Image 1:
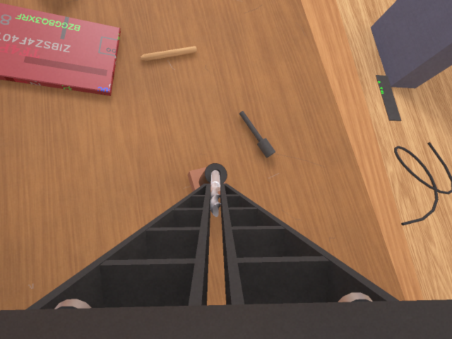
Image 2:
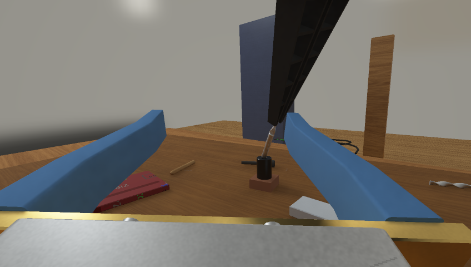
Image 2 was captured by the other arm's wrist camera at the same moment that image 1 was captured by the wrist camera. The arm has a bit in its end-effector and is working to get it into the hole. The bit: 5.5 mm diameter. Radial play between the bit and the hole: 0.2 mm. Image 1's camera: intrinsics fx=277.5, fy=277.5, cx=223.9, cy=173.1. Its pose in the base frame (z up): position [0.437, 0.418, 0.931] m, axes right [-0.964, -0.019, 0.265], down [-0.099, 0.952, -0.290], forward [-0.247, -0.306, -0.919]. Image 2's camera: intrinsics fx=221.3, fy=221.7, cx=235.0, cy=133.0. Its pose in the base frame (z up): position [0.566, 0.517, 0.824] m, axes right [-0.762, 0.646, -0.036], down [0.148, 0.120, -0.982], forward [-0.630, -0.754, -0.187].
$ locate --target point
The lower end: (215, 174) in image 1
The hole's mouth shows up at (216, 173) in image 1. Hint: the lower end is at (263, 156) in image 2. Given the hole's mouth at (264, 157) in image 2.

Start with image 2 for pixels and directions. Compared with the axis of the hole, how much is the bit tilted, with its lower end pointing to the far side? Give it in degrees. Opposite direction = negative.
29

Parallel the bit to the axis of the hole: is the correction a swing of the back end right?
No

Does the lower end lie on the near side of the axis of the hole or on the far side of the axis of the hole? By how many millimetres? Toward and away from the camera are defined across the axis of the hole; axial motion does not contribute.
1.1 mm to the near side
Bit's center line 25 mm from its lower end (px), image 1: (215, 182)
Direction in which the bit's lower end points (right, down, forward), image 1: [-0.03, -0.21, 0.98]
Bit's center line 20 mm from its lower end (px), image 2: (268, 143)
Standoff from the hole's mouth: 1.3 mm
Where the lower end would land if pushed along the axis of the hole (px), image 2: (263, 157)
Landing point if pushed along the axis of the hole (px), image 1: (214, 174)

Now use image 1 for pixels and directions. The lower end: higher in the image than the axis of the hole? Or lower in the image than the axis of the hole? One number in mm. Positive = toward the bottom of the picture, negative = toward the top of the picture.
0.6

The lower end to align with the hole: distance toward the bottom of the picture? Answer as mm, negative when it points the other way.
-0.6
